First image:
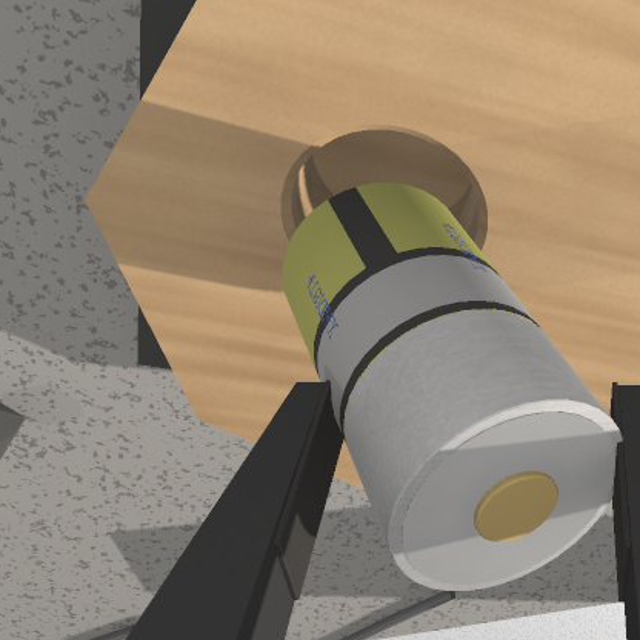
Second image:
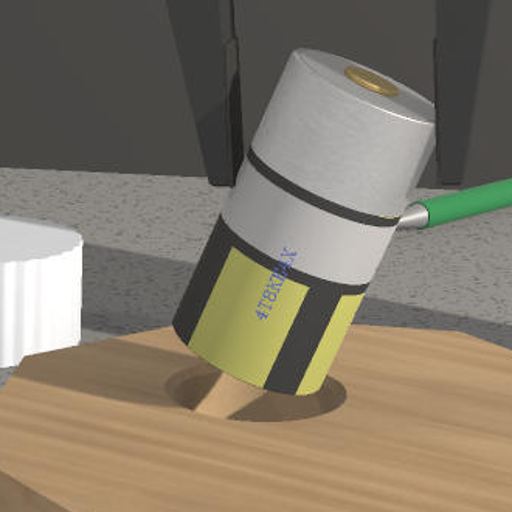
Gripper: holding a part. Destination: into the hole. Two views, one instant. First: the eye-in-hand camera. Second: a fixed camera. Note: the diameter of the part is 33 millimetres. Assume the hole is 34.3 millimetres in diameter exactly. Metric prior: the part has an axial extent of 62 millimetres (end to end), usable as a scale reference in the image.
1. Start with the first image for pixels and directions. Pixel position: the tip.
(376, 266)
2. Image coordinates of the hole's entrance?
(386, 220)
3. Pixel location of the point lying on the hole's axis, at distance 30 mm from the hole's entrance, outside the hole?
(372, 318)
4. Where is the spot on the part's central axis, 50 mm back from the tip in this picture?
(482, 447)
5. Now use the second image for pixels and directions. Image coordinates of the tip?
(246, 352)
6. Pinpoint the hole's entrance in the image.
(255, 389)
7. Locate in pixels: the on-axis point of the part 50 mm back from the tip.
(347, 134)
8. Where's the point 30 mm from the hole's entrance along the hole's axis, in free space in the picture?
(262, 248)
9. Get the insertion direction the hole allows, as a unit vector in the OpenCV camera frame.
[-0.04, 0.98, 0.20]
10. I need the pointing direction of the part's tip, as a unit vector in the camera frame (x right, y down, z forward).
[-0.40, 0.89, 0.24]
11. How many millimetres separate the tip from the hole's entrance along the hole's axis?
9.1 mm
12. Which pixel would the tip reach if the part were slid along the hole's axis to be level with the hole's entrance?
(244, 395)
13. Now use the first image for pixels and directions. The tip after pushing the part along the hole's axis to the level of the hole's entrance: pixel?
(380, 239)
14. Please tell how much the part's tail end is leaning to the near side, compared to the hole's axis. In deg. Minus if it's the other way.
6
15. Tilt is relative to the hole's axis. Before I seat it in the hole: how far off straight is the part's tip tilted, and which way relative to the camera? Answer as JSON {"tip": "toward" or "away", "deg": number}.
{"tip": "away", "deg": 6}
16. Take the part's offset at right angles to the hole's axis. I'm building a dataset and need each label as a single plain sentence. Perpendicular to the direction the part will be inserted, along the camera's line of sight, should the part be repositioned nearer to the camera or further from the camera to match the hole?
It should be repositioned nearer to the camera.
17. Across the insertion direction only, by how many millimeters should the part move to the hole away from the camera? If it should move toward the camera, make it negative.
-4.3 mm
